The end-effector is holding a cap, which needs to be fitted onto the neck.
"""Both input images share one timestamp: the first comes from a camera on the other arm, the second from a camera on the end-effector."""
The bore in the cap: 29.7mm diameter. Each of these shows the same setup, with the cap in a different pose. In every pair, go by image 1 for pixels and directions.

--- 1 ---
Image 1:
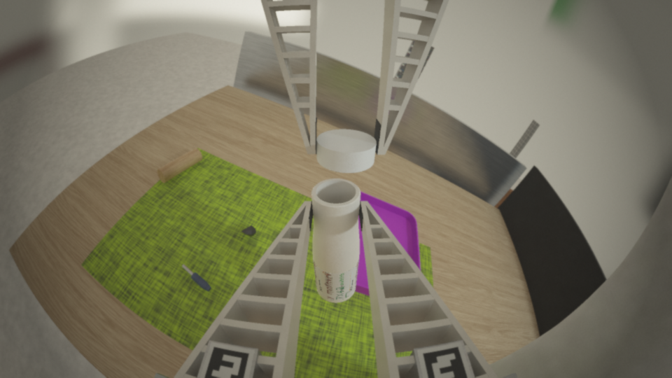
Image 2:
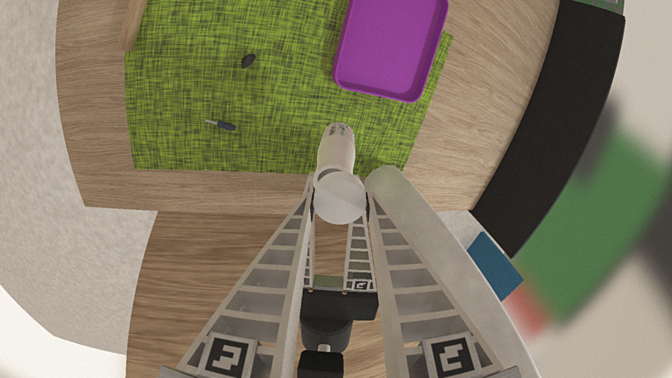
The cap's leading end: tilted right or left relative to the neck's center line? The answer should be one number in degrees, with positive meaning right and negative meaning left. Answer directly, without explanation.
-2
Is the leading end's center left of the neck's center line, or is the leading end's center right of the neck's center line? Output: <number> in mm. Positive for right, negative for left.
5.3
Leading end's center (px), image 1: (345, 158)
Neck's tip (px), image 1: (336, 191)

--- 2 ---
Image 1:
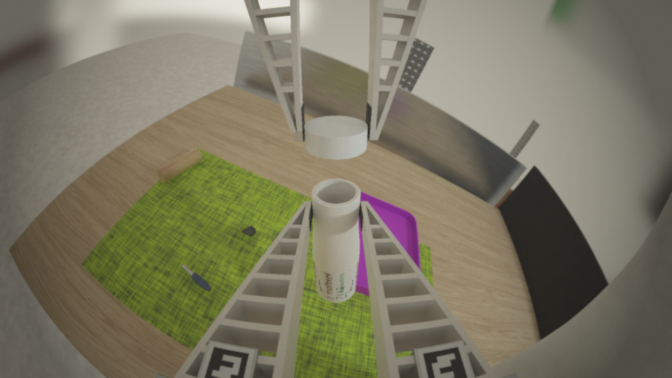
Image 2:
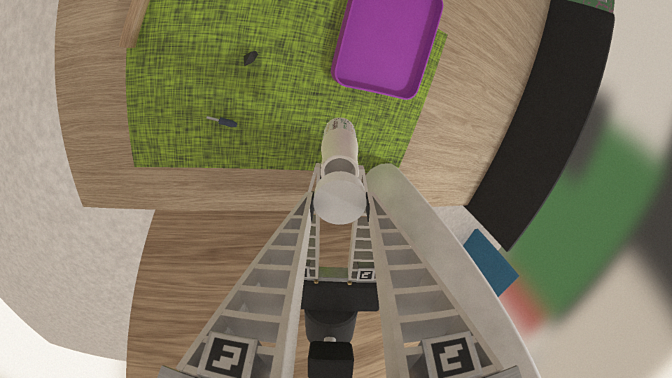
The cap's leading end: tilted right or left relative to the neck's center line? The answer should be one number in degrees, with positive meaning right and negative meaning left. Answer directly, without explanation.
0
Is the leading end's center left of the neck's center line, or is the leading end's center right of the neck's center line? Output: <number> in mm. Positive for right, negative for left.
0.0
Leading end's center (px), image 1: (336, 145)
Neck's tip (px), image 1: (336, 191)
